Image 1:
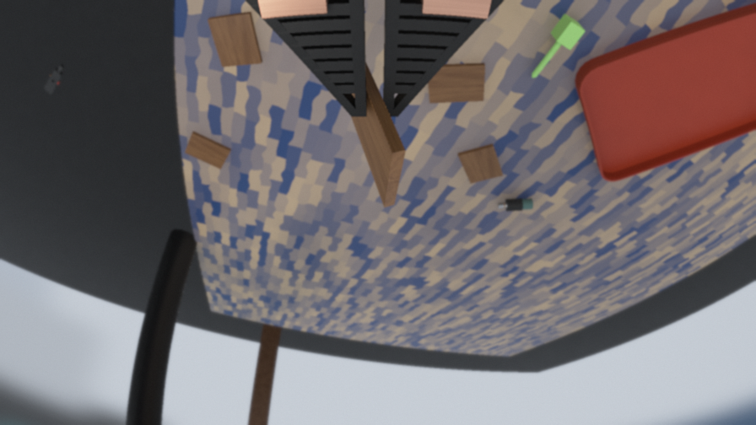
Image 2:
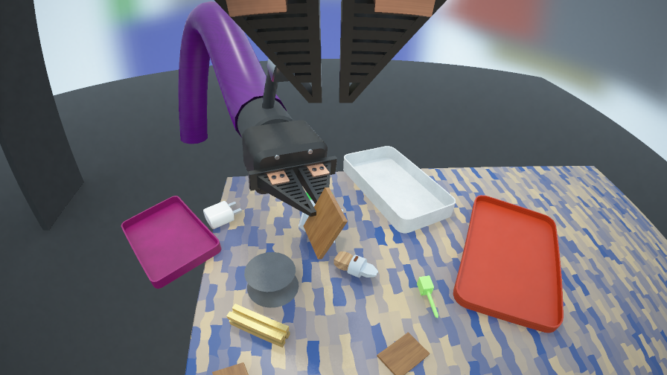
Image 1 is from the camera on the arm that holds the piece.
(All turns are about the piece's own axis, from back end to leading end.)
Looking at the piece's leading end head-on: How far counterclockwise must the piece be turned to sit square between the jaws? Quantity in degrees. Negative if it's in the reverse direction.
18
